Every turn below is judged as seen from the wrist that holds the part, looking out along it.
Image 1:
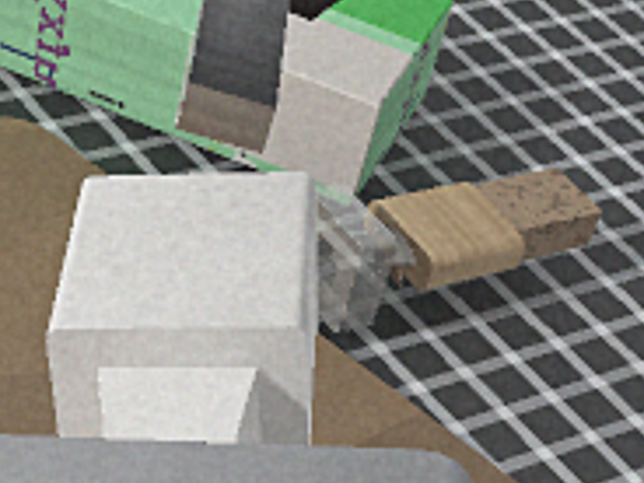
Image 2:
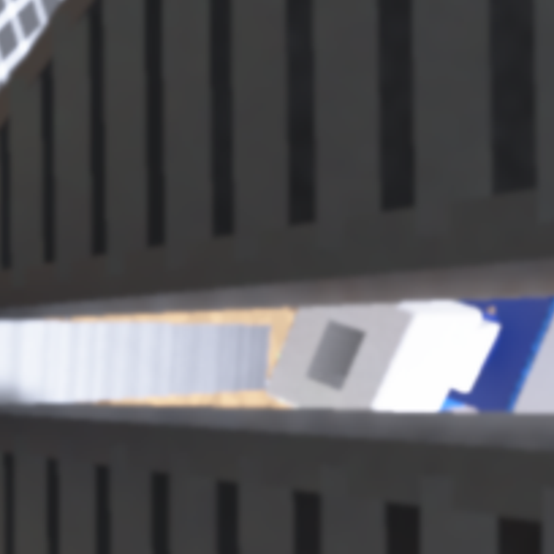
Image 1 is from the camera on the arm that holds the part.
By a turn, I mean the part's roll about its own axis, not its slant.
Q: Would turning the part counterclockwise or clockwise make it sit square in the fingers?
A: clockwise
